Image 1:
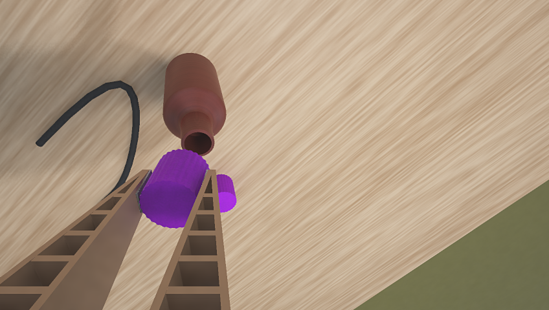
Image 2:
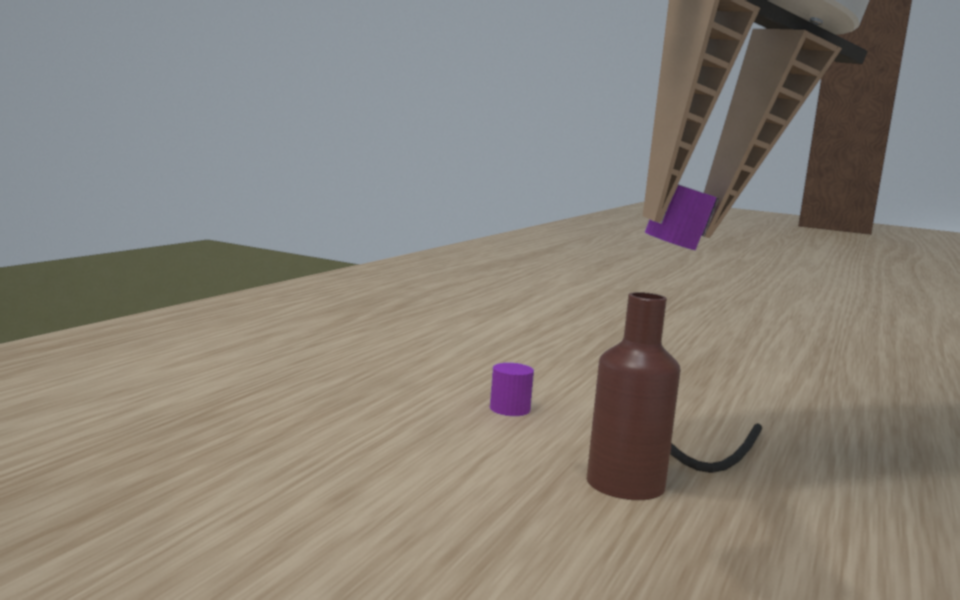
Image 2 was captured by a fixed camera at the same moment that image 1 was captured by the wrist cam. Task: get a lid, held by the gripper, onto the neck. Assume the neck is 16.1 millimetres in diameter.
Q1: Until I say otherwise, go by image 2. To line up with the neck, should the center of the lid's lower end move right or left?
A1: left
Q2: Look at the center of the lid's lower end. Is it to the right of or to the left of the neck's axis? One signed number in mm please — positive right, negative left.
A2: 6.4
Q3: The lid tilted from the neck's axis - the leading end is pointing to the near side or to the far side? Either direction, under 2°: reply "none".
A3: near side
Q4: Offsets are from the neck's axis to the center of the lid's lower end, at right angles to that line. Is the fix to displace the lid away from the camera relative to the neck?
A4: No
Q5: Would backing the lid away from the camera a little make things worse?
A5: Yes
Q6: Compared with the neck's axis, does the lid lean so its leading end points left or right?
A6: left
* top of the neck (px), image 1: (198, 143)
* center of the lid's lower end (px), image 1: (184, 171)
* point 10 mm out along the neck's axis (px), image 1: (199, 155)
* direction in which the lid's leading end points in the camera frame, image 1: [0.00, -0.50, 0.87]
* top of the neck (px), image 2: (647, 295)
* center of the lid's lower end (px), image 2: (669, 241)
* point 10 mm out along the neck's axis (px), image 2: (650, 272)
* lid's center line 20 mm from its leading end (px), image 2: (687, 195)
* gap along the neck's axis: 23.6 mm
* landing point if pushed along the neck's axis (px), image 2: (663, 296)
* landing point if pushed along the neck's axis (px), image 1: (183, 142)
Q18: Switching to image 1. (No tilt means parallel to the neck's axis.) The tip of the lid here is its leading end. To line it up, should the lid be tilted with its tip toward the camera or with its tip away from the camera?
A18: Tilt it 4° with its tip toward the camera.
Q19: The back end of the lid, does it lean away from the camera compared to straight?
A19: No
